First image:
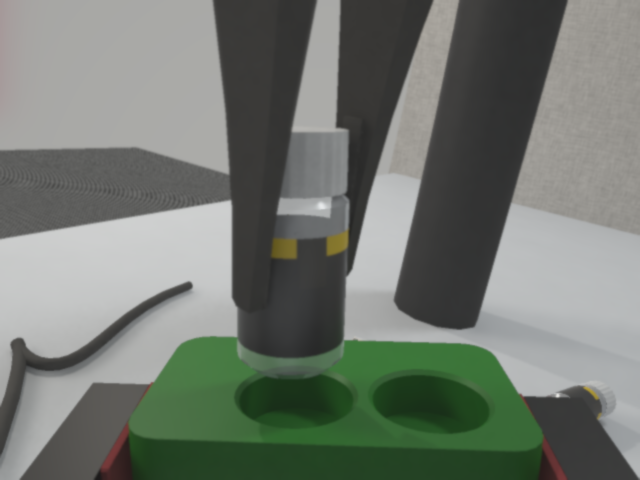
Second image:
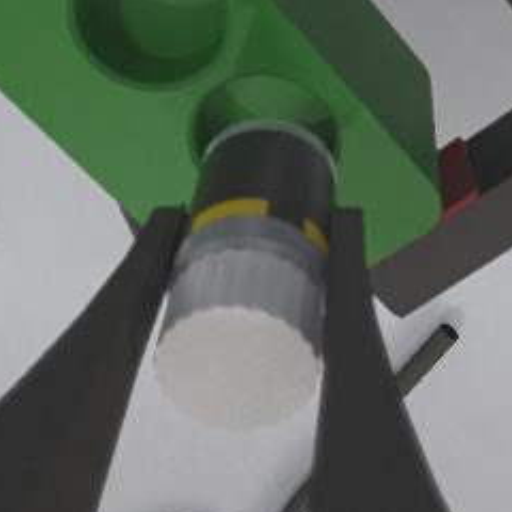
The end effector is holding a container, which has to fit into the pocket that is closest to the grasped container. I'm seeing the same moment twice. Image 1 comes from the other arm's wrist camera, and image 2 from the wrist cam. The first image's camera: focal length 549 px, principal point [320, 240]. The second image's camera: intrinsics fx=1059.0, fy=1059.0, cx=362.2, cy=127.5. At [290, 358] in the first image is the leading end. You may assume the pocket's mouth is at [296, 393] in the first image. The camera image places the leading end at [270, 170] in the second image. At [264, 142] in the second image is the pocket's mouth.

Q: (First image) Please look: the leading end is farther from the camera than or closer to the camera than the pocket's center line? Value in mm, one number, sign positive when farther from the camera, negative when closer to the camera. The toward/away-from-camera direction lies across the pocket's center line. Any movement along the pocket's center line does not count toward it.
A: -1.5
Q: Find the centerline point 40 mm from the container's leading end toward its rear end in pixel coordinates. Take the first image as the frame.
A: [292, 174]
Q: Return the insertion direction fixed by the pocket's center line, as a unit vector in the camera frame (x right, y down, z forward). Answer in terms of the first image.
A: [-0.01, 0.97, 0.24]
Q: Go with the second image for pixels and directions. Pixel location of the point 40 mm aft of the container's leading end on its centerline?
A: [243, 325]
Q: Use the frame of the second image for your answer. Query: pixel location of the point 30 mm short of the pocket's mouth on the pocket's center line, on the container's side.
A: [245, 243]
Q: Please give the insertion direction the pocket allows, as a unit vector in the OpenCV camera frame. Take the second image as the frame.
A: [0.02, -0.51, 0.86]
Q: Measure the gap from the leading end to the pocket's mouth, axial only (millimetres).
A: 9.4 mm
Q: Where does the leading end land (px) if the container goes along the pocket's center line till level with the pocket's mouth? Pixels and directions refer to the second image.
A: [275, 142]
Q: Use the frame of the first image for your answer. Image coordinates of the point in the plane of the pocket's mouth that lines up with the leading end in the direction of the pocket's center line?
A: [290, 397]
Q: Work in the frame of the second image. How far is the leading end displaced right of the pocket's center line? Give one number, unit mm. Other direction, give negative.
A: 1.9
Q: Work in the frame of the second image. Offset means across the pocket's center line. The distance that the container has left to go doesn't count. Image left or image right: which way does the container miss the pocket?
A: Image right
